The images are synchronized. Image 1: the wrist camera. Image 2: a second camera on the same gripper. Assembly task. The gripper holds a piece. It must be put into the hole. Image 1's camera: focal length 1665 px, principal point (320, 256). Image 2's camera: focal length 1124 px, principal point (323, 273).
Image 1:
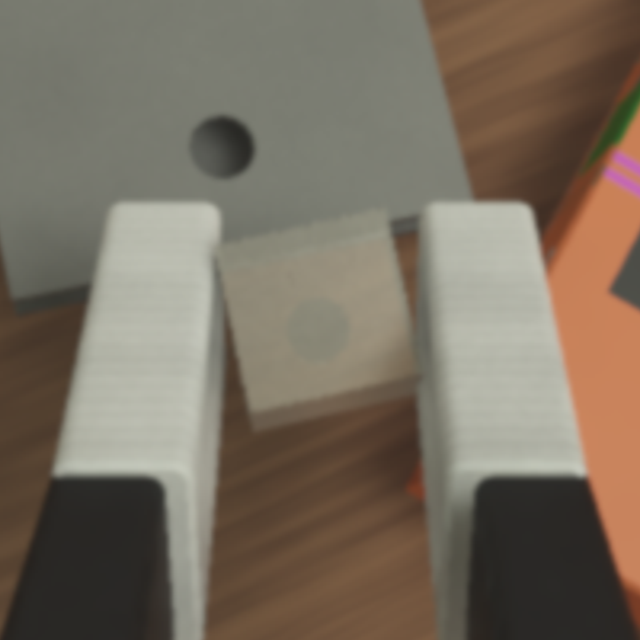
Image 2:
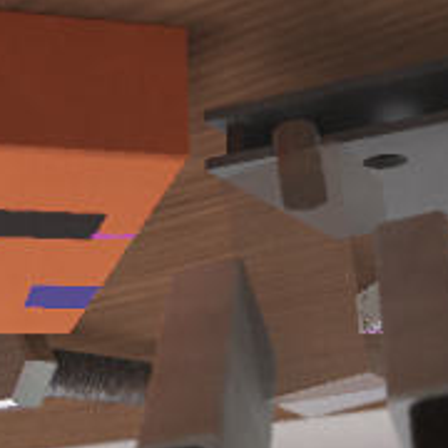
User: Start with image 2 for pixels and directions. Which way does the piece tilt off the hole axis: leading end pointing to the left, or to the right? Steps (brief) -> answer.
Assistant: Leading end at (294, 130)
30 mm back along its center line: (327, 330)
If it were straight, that would be at (305, 340)
The difference has a component of 23.6 px to the right
At about 7.5 px/mm, that's 23.6 / 7.5 = 3.1 mm
Its rear end leans asin(3.1 / 30) = 6° that way, so its leading end points to the left
So: Left
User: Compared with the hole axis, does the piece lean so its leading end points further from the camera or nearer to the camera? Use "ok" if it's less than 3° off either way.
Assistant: Further
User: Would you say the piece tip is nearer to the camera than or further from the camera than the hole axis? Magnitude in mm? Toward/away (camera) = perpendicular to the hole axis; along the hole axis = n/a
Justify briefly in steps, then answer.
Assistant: Image 2: leading end at (294, 130), hole at (385, 161)
Image 1: leading end at (318, 335), hole at (222, 147)
Let g be the gap along the axis, d the offset away from image 2's camera, and s the offset to the right in image 2
s ≈ -13.2 mm
In image 2 it looks -5.3 mm out along the axis: 0.95 g + 0.31 d + 0.01 s = -5.3
In image 1 it looks -16.9 mm out along the axis: 0.29 g + 0.95 d - 0.07 s = -16.9
Solving: g = 0.8 mm, d = -19.0 mm
So: Nearer, 19.0 mm
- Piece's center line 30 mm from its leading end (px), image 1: (318, 316)
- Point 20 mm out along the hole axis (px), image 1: (236, 88)
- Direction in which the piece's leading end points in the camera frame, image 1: [0.00, 0.10, 0.99]
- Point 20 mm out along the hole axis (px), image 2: (393, 285)
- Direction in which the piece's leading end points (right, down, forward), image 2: [-0.15, -0.92, 0.35]
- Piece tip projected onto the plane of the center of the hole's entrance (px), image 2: (293, 125)
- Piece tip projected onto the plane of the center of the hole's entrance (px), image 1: (317, 336)
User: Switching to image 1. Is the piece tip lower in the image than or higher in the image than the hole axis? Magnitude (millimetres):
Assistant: Lower, 20.5 mm
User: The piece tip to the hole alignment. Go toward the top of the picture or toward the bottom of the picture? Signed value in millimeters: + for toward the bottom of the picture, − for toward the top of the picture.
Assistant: -20.5
